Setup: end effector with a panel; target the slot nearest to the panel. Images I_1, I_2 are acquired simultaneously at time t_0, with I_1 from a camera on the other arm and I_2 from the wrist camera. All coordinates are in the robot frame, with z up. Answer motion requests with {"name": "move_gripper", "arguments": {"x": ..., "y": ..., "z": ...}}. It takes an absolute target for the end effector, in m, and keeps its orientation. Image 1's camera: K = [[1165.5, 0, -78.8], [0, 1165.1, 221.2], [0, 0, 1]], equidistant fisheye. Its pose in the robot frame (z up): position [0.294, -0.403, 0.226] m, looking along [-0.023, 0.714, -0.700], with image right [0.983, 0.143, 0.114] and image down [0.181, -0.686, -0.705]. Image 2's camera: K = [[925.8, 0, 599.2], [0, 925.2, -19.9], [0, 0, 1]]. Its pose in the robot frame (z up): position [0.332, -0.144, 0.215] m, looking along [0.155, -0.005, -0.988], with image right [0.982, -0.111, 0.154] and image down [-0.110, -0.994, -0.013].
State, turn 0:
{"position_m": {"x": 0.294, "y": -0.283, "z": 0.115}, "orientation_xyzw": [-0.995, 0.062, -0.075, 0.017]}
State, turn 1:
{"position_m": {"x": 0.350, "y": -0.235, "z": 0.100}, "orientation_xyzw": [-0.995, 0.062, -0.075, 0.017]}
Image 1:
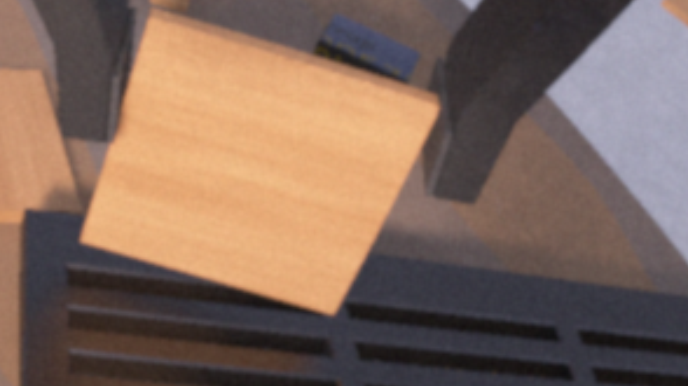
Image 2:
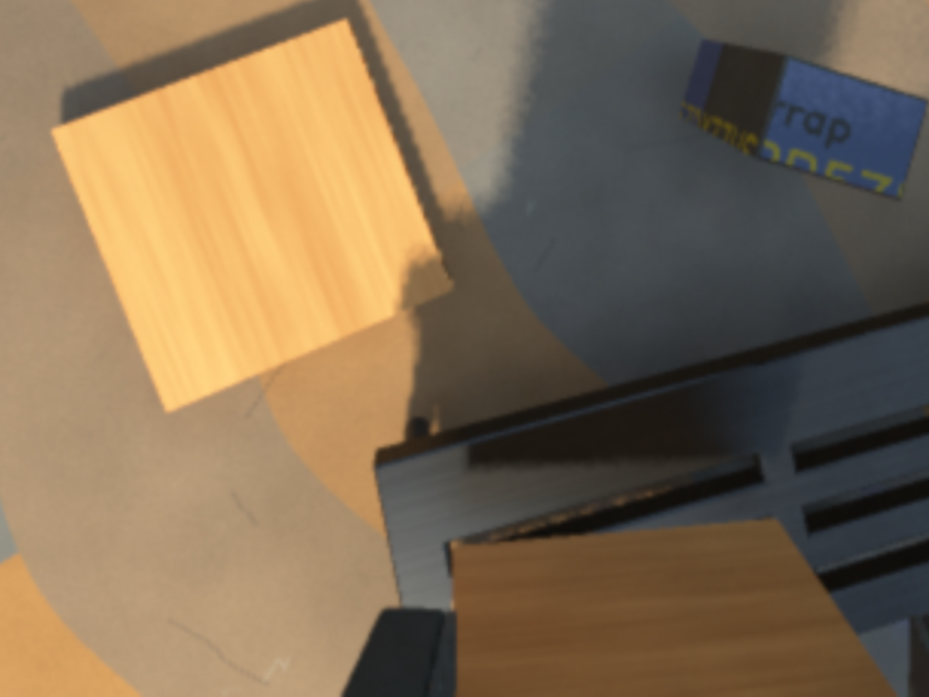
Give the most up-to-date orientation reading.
[-0.995, 0.062, -0.075, 0.017]
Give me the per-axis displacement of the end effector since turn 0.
{"x": 0.056, "y": 0.048, "z": -0.015}
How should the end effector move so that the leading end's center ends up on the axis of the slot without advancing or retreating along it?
{"name": "move_gripper", "arguments": {"x": 0.350, "y": -0.234, "z": 0.100}}
